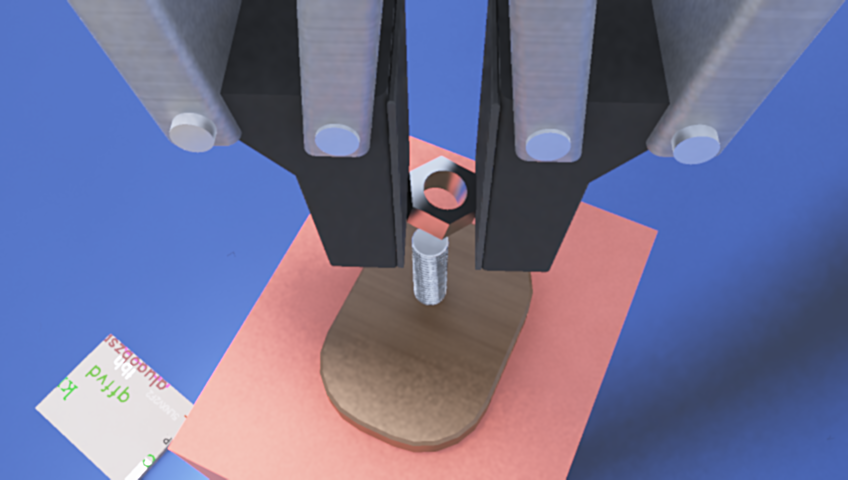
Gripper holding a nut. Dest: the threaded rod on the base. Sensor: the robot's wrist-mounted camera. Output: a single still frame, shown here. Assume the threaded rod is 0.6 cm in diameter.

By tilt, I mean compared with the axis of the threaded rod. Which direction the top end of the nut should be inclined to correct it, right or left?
It should be inclined to the left.

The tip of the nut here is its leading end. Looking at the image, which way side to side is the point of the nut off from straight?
Left

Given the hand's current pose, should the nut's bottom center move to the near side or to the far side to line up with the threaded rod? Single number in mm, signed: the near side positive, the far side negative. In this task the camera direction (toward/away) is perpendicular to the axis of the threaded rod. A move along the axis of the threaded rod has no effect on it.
-0.4
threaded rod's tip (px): (430, 240)
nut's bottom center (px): (437, 206)
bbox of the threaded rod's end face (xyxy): [412, 224, 448, 256]
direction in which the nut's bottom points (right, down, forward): [-0.19, 0.43, 0.88]
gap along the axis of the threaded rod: 11.4 mm
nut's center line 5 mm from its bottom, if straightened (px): (437, 189)
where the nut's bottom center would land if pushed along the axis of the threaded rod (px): (437, 242)
